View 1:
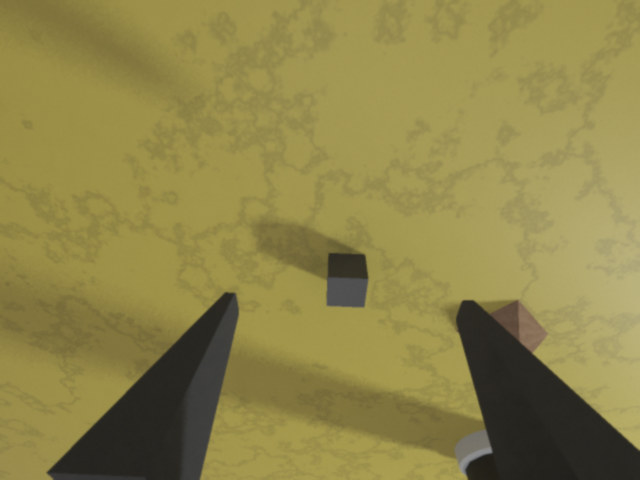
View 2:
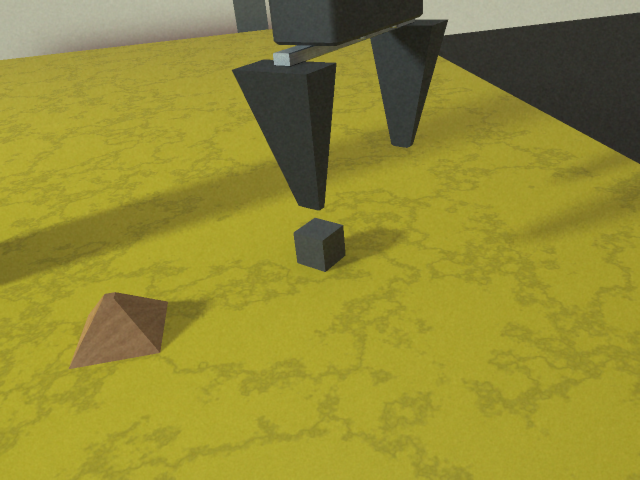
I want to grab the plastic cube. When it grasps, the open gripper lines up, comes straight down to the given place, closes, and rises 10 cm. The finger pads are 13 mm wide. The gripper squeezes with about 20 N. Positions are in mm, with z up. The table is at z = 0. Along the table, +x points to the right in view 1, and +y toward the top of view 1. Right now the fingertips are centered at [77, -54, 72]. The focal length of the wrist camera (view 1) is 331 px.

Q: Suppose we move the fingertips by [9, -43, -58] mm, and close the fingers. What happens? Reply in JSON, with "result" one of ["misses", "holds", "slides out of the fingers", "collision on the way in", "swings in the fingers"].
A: {"result": "holds"}
